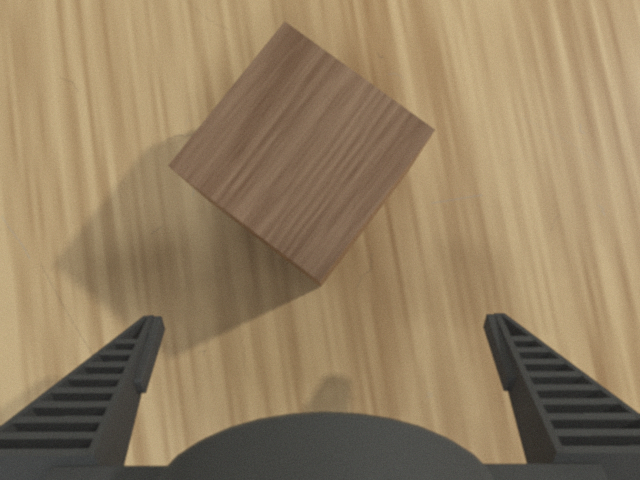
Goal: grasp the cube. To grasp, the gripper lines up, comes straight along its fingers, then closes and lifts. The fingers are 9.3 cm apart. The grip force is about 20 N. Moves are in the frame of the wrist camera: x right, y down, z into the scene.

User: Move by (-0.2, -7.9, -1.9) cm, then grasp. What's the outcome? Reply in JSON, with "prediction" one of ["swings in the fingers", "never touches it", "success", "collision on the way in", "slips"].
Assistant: {"prediction": "never touches it"}
